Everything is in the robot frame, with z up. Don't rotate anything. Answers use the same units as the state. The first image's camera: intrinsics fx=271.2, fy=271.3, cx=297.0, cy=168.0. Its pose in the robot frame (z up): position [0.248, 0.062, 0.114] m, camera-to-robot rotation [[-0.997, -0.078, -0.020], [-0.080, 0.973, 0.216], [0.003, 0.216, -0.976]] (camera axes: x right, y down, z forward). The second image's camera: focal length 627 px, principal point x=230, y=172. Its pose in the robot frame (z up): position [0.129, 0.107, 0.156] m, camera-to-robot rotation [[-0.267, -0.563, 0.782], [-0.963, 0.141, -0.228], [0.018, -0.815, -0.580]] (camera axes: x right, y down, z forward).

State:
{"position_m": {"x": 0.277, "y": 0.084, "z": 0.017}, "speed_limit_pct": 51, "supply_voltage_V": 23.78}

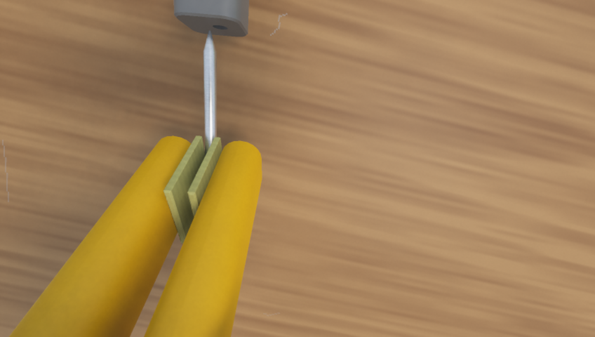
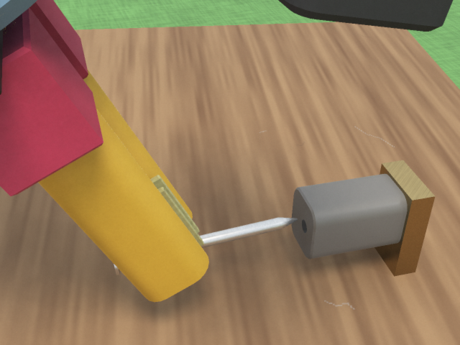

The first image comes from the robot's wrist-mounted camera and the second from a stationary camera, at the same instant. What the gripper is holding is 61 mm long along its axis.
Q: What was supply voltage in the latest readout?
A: 23.78 V

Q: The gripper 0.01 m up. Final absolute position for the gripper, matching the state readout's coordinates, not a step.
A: {"x": 0.277, "y": 0.084, "z": 0.027}
